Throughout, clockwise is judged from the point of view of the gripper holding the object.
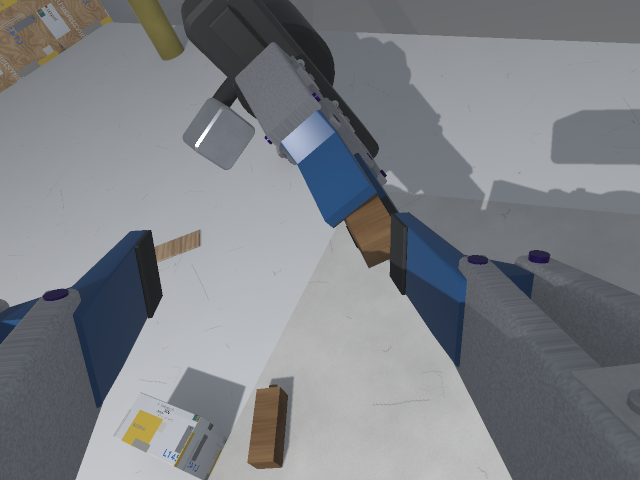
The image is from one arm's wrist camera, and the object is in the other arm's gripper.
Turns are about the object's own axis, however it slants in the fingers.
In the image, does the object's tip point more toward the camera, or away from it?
Toward

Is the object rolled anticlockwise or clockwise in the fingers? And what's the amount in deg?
19.5° anticlockwise
